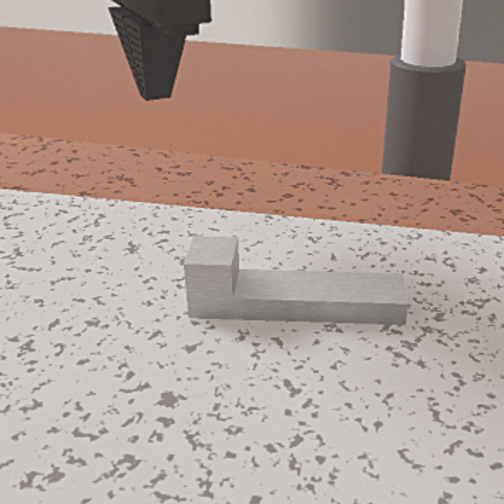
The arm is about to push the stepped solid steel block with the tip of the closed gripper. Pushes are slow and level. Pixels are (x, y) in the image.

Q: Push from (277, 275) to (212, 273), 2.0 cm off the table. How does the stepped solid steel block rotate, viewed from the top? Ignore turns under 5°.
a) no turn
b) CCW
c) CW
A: a
